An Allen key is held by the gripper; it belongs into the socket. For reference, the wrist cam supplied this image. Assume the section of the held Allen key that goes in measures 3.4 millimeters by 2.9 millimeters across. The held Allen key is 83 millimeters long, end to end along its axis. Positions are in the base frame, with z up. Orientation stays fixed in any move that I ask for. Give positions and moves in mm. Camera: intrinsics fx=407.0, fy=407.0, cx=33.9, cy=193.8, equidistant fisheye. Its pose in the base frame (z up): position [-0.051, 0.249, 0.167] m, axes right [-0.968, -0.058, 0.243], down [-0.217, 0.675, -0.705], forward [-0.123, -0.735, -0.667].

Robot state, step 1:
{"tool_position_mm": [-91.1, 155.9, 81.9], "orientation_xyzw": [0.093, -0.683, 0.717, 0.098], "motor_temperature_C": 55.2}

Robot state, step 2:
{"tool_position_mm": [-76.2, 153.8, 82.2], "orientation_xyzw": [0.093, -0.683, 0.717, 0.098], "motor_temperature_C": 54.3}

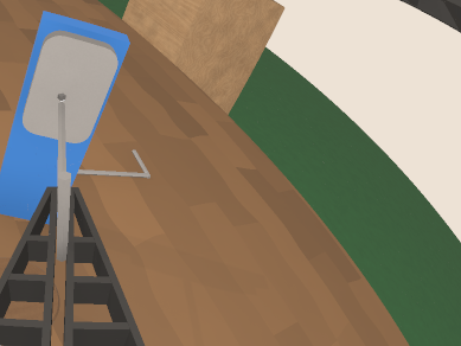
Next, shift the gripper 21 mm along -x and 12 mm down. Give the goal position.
[-97.2, 153.8, 70.2]

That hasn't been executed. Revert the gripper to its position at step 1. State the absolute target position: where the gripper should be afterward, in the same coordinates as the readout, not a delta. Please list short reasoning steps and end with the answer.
Now at [-76.2, 153.8, 82.2]
Move by [-14.9, 2.1, -0.3]
x: -76.2 - 14.9 = -91.1
y: 153.8 + 2.1 = 155.9
z: 82.2 - 0.3 = 81.9
Answer: [-91.1, 155.9, 81.9]

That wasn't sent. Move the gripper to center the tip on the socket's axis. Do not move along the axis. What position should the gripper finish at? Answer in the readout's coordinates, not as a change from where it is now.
[-75.7, 153.8, 84.6]
